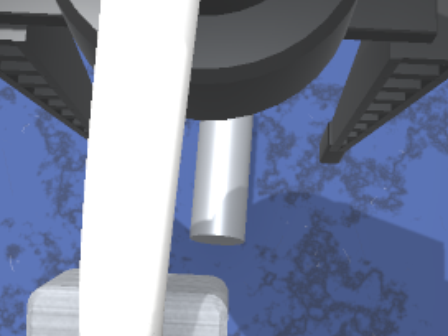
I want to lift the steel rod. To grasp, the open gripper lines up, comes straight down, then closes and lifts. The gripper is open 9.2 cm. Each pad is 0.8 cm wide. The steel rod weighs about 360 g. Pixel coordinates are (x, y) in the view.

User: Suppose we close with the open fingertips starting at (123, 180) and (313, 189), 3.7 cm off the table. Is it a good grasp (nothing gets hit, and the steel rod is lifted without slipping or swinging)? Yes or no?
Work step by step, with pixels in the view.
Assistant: Way in: clear.
Between the pads: nothing. They close 0.8 cm short of it.
Answer: No
